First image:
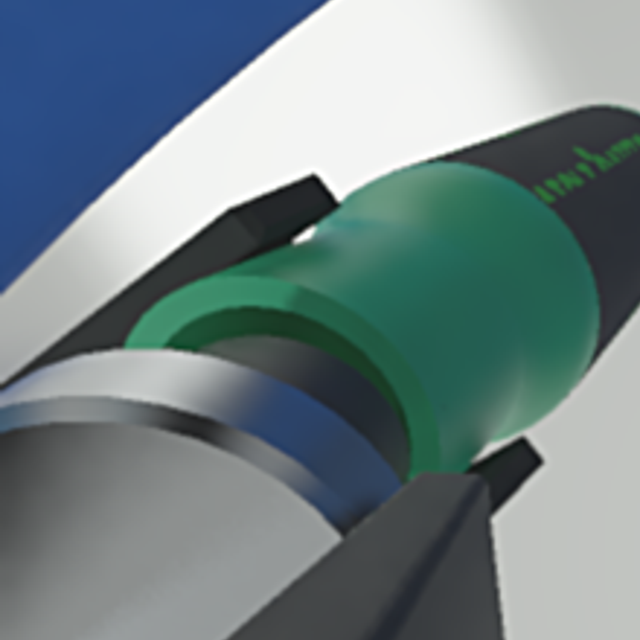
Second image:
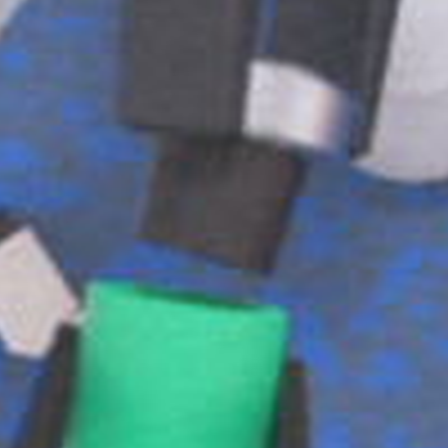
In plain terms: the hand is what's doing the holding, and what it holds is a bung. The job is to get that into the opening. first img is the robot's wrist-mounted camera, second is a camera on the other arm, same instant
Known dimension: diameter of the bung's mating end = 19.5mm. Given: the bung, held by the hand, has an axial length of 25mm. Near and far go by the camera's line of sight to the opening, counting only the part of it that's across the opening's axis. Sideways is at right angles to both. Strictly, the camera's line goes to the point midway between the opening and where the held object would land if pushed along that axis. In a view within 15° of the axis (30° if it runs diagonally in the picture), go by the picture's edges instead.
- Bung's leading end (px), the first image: (283, 449)
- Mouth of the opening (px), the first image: (281, 431)
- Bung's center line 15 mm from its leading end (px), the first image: (208, 544)
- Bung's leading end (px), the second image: (202, 258)
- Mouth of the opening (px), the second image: (187, 298)
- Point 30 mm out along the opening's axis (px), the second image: (224, 58)
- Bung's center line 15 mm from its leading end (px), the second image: (234, 143)
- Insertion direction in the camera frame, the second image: [-0.15, 0.99, 0.00]
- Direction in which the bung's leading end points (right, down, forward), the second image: [-0.27, 0.96, -0.06]
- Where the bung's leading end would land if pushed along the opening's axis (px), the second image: (196, 298)
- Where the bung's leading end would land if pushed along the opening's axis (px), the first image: (313, 427)
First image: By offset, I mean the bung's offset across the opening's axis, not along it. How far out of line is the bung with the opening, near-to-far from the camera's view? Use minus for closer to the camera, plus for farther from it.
-2 mm
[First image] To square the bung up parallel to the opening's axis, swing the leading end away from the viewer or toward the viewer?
Toward
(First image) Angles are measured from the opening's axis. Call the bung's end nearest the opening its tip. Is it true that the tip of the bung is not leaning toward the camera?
Yes
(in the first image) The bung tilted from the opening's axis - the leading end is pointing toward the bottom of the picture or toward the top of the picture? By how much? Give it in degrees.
7 degrees up
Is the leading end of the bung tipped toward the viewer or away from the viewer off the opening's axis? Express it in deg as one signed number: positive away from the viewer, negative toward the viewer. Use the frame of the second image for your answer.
-4
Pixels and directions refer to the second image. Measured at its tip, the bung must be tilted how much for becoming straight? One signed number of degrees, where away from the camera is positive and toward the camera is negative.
+4°
